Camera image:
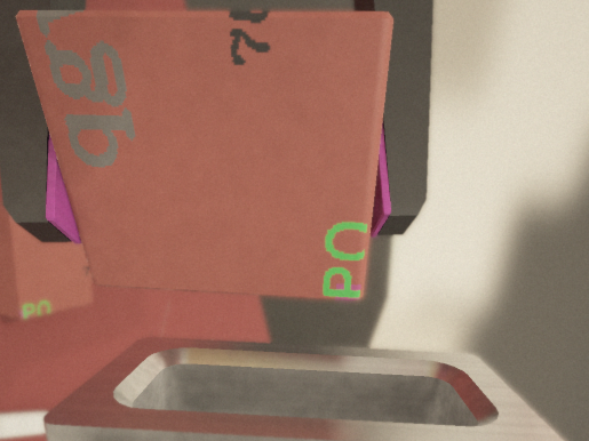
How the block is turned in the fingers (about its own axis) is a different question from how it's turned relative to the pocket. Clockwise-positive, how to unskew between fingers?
-11.1°
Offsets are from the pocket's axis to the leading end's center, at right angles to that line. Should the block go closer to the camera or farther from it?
Closer
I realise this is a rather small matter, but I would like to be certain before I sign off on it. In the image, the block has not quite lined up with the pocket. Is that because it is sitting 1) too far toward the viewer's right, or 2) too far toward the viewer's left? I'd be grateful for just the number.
2
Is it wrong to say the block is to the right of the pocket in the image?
Yes
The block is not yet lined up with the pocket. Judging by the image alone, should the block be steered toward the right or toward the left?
Toward the right
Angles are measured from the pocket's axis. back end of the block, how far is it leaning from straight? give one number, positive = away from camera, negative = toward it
-15.1°
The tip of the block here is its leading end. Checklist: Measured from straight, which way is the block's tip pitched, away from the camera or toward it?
The tip is pitched 15.1° away from the camera.
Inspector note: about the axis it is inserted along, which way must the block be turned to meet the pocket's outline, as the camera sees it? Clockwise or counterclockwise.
counterclockwise
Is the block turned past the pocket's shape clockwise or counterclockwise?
clockwise
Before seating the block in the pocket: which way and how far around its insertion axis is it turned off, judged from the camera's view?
clockwise 3.5°
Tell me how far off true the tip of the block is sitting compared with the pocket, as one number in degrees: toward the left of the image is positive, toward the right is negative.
-2.7°
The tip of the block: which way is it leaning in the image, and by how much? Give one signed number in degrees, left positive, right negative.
-2.7°
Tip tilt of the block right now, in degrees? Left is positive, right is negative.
-2.7°
